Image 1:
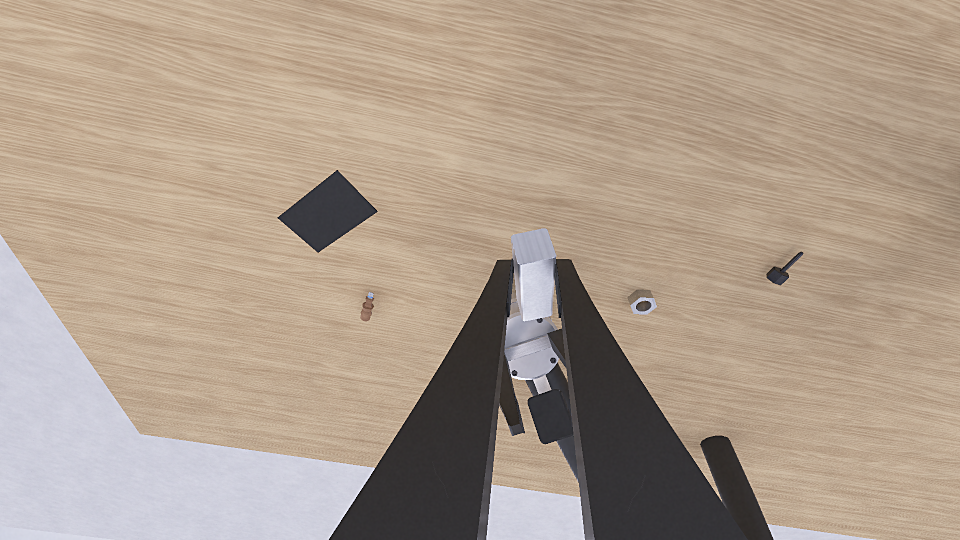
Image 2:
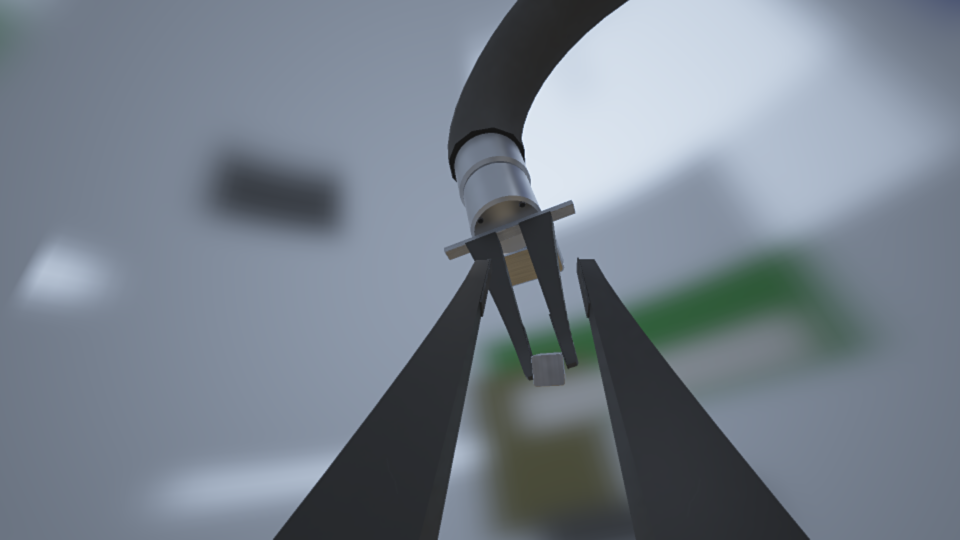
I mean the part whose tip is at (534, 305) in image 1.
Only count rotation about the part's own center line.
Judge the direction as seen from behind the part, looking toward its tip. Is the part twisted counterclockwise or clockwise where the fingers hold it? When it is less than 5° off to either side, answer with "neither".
counterclockwise
